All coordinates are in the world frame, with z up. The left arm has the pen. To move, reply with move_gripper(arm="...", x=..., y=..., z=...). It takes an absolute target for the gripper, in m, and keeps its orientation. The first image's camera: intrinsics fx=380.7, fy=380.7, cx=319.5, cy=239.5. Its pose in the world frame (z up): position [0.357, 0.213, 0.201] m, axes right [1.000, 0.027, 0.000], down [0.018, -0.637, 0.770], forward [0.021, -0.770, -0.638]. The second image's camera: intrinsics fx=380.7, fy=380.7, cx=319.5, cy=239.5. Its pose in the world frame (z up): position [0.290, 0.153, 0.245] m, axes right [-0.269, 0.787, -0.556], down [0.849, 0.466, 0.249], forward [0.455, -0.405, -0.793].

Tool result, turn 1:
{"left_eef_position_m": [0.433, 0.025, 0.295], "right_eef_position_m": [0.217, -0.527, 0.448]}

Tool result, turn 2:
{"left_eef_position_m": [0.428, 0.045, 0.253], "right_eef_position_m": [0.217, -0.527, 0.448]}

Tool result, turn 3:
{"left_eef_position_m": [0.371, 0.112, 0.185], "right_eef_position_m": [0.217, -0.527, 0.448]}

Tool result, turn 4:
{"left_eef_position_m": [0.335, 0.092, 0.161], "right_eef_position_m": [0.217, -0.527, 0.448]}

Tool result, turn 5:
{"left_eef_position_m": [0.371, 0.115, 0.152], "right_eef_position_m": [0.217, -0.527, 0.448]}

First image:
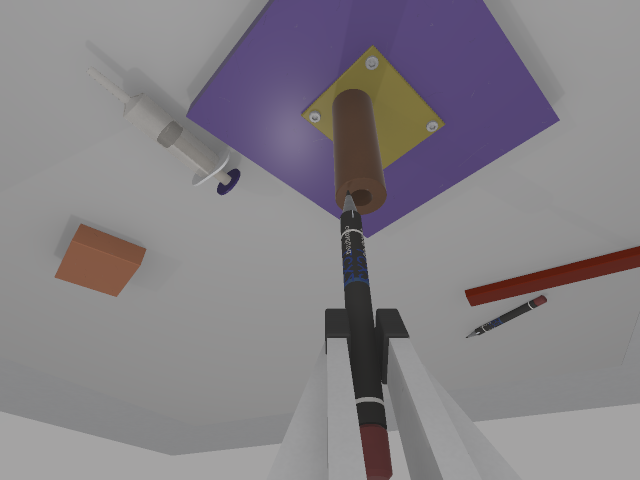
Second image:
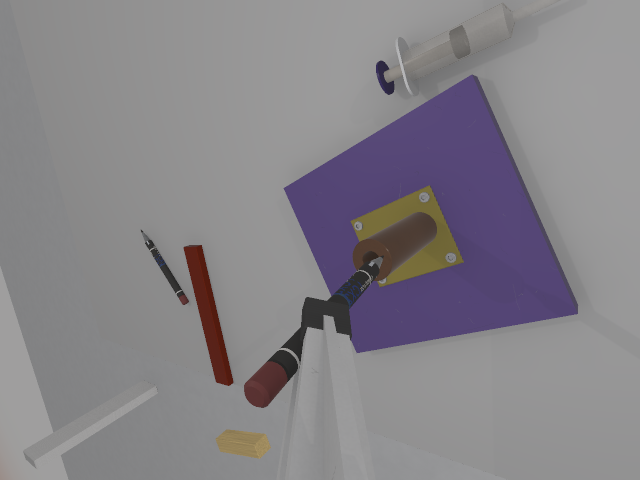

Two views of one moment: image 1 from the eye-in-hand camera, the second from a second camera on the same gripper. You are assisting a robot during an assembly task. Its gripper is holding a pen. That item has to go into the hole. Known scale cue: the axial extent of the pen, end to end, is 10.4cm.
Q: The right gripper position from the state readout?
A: [0.217, -0.527, 0.448]
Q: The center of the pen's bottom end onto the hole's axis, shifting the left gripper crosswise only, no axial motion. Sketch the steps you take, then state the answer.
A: Now at [0.371, 0.115, 0.152]
Move by [0.006, -0.005, 0.000]
x: 0.371 + 0.006 = 0.377
y: 0.115 - 0.005 = 0.110
z: 0.152 + 0.000 = 0.152
=> move_gripper(arm="left", x=0.377, y=0.110, z=0.152)
